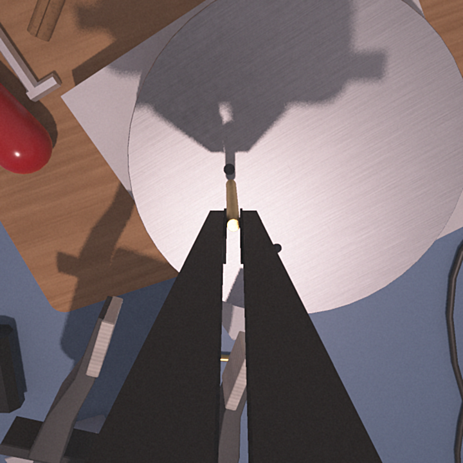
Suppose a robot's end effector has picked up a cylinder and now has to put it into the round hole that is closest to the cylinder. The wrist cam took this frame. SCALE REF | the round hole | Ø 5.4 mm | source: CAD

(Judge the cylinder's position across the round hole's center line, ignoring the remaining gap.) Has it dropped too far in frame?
Yes

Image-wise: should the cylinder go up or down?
Up
